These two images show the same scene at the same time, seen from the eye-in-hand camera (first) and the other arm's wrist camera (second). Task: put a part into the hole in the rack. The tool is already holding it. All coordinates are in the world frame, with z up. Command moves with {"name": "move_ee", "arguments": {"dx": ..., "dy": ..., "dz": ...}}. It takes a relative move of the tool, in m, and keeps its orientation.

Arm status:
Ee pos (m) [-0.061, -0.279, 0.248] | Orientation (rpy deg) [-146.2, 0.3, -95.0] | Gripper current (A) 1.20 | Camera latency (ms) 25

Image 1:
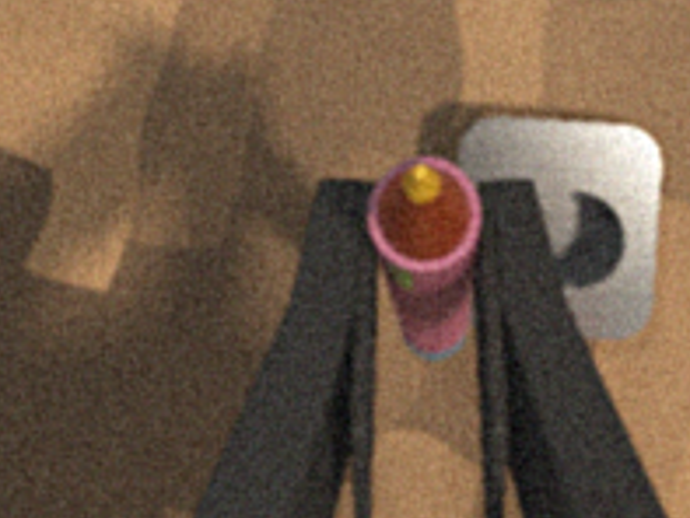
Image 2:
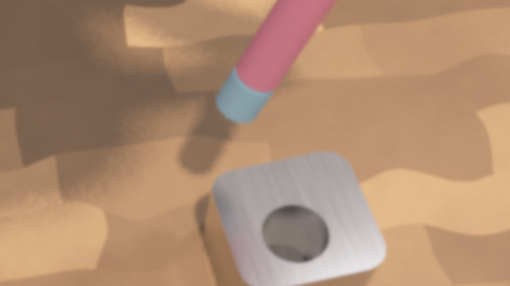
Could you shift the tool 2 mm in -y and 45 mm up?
{"name": "move_ee", "arguments": {"dx": 0.000, "dy": -0.002, "dz": 0.045}}
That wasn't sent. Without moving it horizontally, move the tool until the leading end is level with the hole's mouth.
{"name": "move_ee", "arguments": {"dx": 0.000, "dy": 0.000, "dz": -0.022}}
